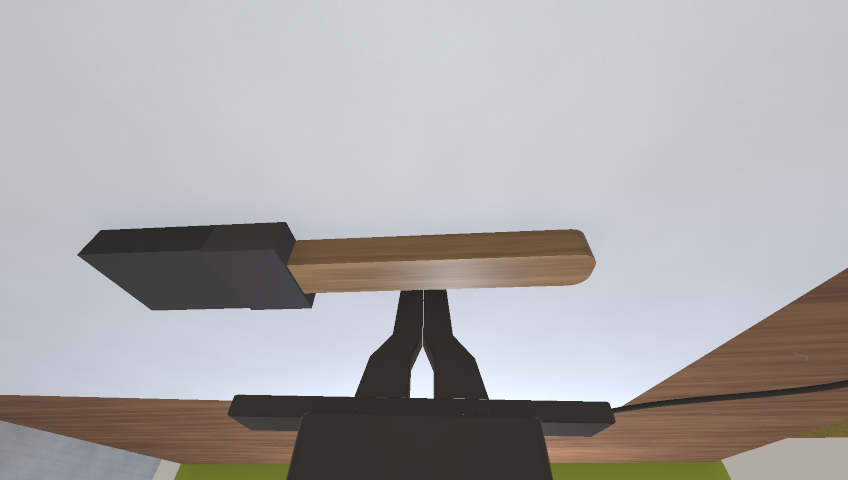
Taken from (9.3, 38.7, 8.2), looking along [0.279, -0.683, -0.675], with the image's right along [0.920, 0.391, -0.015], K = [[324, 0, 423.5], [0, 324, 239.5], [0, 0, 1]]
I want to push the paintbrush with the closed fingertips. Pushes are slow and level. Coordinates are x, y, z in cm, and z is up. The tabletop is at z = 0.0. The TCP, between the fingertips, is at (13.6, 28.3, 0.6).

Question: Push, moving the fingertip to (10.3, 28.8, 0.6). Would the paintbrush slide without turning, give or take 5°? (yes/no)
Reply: no

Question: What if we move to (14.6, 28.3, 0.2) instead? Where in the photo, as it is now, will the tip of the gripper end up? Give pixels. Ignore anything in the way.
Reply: (444, 286)
